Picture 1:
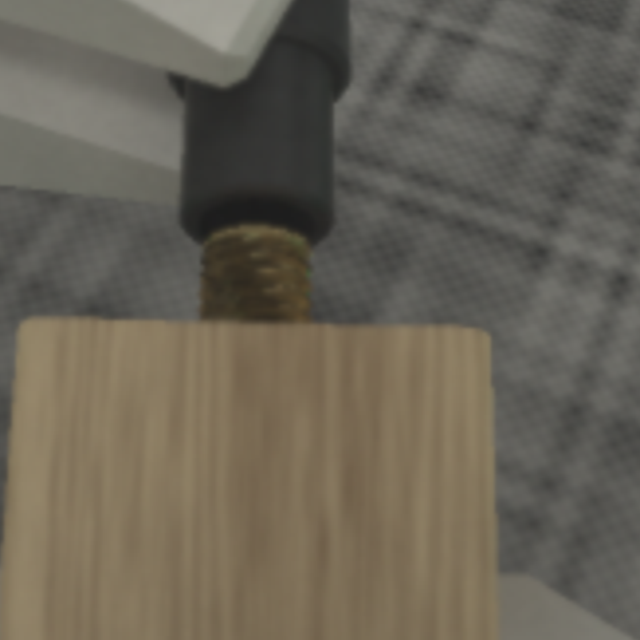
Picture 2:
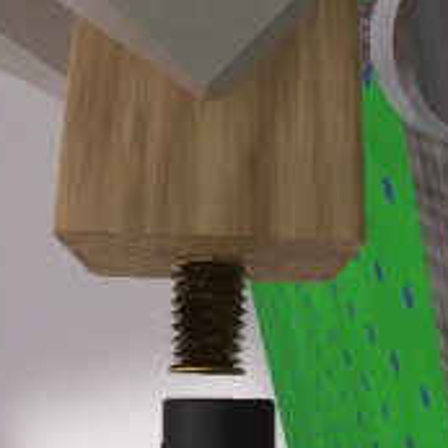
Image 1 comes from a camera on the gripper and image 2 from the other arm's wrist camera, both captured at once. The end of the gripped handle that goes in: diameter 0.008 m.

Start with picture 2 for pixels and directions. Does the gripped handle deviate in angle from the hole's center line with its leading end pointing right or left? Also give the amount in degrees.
Left, 1 degree

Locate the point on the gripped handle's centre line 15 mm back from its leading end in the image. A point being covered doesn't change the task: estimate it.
[211, 226]

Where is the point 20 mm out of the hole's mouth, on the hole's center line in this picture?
[223, 202]

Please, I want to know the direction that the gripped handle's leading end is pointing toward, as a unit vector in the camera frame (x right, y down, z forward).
[-0.02, 0.98, -0.21]

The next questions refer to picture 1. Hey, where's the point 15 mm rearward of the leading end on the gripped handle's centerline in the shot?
[251, 454]

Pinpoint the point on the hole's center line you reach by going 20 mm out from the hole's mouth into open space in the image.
[252, 496]

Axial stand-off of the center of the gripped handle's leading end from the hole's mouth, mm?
2.4 mm

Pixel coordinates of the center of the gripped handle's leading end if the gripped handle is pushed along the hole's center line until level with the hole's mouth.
[257, 218]

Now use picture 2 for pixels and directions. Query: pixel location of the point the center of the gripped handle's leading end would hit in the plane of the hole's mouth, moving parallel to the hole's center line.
[206, 398]

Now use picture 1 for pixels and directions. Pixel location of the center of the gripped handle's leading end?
[256, 249]

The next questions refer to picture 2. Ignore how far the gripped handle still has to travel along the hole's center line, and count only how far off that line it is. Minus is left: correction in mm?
1.3 mm

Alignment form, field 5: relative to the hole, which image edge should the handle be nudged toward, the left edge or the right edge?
Right edge

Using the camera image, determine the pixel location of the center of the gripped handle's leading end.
[206, 374]

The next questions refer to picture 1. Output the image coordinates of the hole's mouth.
[256, 226]

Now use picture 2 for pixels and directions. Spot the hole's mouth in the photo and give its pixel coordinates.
[219, 398]
